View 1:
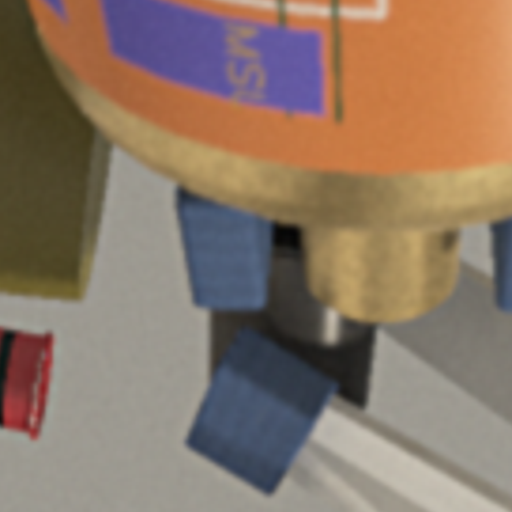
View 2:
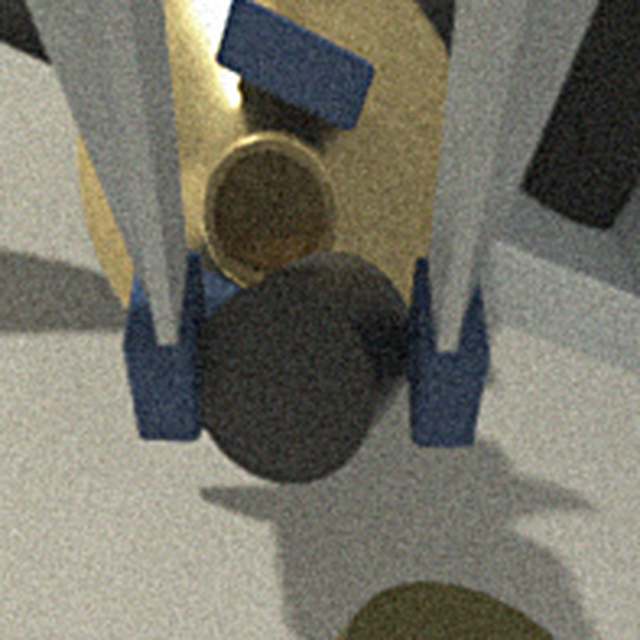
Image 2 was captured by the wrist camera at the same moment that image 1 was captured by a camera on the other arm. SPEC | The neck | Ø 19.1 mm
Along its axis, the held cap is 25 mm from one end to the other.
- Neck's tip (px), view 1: (381, 270)
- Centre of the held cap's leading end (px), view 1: (300, 217)
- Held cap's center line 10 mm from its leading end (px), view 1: (295, 289)
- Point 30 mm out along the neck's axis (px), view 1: (380, 436)
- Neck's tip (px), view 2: (270, 218)
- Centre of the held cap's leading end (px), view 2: (334, 343)
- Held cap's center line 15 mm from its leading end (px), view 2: (304, 369)
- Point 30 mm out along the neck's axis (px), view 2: (260, 254)
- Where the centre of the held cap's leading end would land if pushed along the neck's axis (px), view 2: (334, 337)
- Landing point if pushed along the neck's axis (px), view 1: (298, 195)

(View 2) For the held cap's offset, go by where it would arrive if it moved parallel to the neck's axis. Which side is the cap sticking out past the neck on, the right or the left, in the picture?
right

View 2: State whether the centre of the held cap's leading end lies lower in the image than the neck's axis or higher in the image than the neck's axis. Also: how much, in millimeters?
15.4 mm lower

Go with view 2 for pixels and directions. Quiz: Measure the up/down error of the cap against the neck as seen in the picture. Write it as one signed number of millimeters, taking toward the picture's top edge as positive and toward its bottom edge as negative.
-15.4 mm
